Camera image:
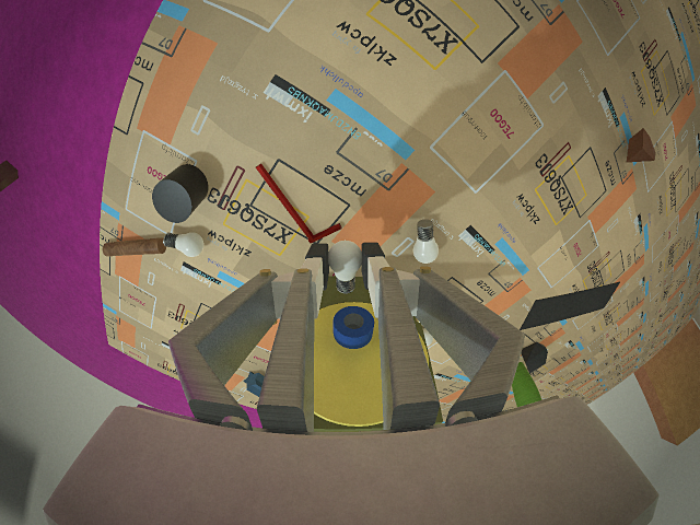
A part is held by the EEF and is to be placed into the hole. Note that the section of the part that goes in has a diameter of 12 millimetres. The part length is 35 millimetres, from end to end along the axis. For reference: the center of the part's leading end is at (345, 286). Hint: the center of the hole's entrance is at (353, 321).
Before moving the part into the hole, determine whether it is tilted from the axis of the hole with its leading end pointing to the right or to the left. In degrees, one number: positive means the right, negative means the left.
2

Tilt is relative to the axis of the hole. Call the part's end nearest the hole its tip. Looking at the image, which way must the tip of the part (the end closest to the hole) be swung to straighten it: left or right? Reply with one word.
left

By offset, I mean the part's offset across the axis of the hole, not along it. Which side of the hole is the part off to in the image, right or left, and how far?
Left, 6.4 mm

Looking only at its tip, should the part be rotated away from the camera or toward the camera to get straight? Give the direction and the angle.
Toward the camera, 4°

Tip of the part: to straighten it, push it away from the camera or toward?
Toward

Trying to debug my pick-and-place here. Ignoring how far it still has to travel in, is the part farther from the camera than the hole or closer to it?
Farther

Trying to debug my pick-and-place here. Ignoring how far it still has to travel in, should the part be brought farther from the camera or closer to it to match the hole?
Closer
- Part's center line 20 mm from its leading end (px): (345, 263)
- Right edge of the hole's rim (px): (363, 321)
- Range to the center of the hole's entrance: 17.9 cm
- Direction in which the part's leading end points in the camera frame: [0.00, 0.72, 0.69]
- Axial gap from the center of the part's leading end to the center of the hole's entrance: 20.2 mm
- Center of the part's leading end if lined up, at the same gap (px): (355, 300)
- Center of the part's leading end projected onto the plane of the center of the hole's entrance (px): (344, 308)
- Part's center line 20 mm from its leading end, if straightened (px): (346, 262)
